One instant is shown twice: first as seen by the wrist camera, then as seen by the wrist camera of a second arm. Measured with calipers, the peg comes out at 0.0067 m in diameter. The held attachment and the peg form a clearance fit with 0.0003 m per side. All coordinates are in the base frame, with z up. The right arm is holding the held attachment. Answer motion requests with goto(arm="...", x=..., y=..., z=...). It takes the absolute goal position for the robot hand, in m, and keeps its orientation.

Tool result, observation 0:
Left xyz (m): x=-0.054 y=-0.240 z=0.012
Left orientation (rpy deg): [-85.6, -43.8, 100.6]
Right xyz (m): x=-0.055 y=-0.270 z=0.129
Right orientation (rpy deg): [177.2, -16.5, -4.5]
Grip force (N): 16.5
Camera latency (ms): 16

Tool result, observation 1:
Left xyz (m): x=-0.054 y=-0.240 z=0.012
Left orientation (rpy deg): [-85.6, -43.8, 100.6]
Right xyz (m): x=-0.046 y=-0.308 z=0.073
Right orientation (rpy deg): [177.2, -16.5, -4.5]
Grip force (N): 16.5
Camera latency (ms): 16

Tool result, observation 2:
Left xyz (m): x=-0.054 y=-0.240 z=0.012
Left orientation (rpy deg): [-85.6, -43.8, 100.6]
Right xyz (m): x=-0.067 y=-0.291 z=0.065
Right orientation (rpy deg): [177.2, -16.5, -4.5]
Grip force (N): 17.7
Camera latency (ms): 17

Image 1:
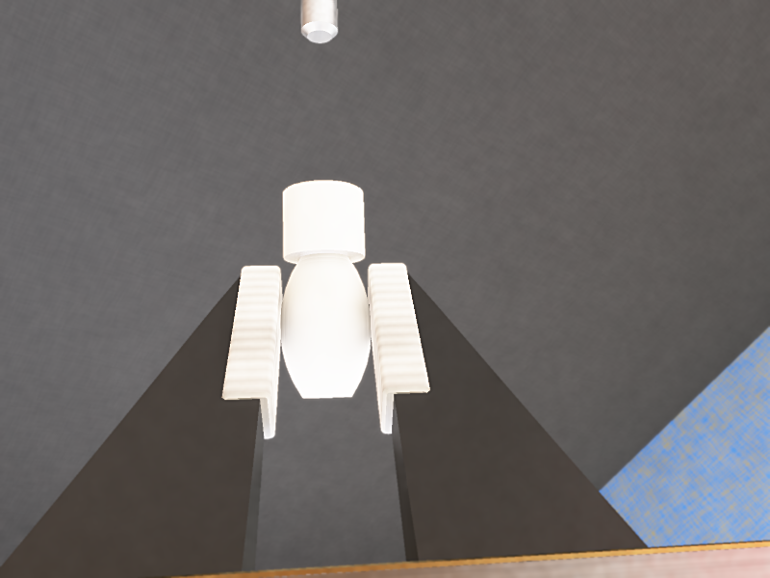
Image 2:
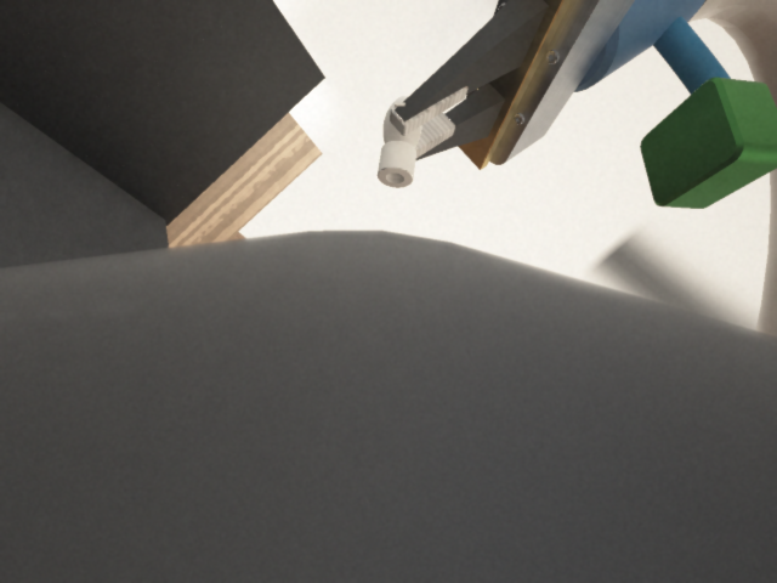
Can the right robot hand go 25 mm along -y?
goto(arm="right", x=-0.067, y=-0.316, z=0.065)
